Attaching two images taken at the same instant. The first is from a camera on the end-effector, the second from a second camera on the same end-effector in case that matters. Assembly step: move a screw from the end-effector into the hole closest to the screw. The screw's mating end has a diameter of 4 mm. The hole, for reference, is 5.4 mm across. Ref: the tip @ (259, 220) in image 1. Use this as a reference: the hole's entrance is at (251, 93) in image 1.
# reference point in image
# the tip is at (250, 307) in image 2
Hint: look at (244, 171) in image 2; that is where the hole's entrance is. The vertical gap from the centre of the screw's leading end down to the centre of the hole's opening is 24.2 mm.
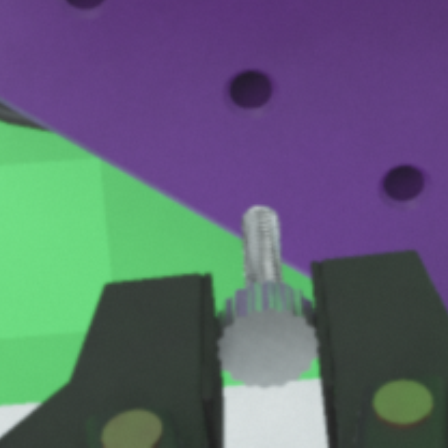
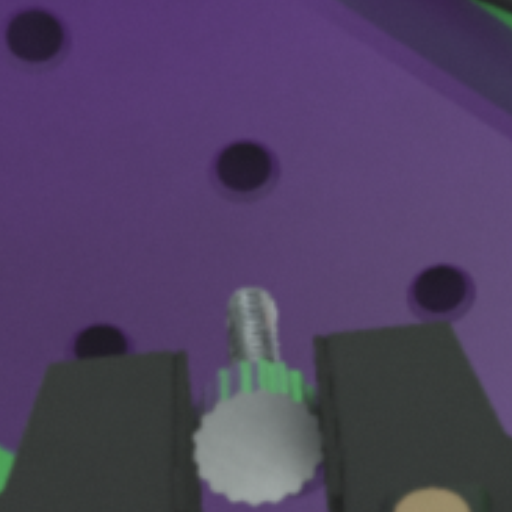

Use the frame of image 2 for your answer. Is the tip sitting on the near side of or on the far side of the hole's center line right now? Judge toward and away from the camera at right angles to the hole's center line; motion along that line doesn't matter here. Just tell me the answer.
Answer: Near side
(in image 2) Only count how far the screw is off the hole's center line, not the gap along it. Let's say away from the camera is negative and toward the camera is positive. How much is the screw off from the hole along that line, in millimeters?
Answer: +0.9 mm
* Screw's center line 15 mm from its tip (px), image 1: (266, 321)
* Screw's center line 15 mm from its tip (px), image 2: (256, 416)
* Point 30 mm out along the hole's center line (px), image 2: (255, 358)
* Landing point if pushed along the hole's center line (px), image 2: (242, 163)
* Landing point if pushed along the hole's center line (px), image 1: (252, 100)
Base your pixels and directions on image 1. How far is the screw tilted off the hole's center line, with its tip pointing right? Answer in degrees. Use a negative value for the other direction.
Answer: 0
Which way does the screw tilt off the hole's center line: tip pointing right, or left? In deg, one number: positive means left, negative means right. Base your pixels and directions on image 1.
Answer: 0
